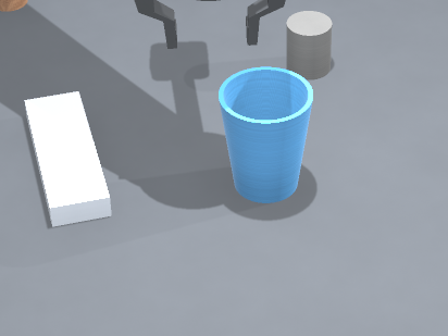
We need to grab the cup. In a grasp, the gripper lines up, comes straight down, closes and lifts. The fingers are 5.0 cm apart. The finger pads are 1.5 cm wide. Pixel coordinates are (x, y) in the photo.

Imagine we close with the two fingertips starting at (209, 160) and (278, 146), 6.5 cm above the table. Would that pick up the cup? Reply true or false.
false
